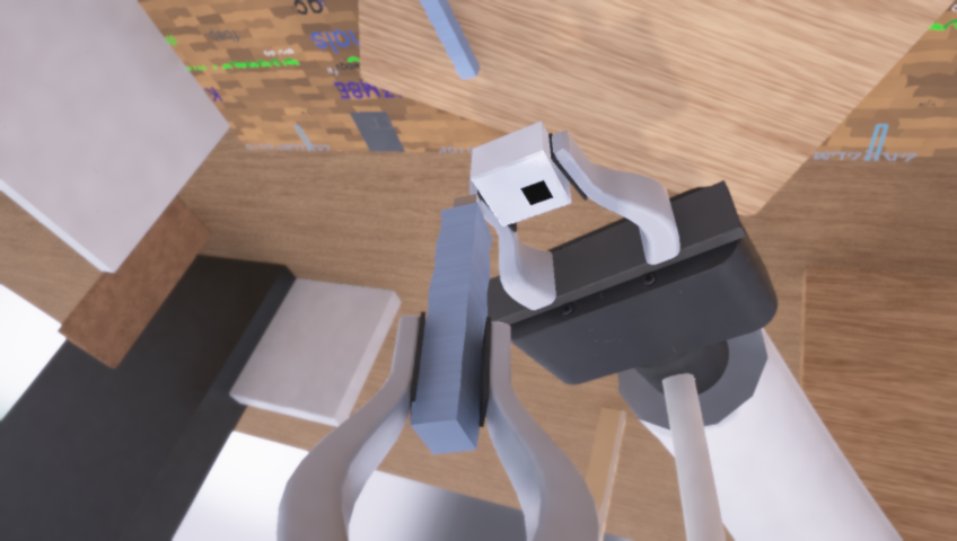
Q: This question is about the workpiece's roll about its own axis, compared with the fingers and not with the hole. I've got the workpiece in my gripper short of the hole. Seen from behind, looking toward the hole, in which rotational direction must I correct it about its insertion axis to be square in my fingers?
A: Clockwise
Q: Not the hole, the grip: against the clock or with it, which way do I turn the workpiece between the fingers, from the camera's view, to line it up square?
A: with
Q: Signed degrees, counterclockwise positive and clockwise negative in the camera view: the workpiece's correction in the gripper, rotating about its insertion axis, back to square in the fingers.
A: -23.4°
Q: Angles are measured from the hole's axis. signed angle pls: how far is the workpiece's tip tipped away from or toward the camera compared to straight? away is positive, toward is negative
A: +2.0°
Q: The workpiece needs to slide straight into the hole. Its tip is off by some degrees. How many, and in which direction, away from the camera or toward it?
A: 2.0 degrees, away from the camera.
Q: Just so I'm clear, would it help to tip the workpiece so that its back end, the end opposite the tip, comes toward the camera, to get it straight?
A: No
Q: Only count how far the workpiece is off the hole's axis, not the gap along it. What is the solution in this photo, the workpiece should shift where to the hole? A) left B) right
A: B
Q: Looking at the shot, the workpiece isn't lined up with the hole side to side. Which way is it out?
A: Left
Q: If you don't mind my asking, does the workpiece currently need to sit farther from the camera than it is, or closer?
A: farther
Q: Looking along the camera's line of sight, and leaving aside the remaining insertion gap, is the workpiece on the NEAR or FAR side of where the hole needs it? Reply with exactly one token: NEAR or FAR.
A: NEAR
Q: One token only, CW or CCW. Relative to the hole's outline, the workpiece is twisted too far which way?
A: CW
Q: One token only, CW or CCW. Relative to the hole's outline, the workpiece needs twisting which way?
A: CCW
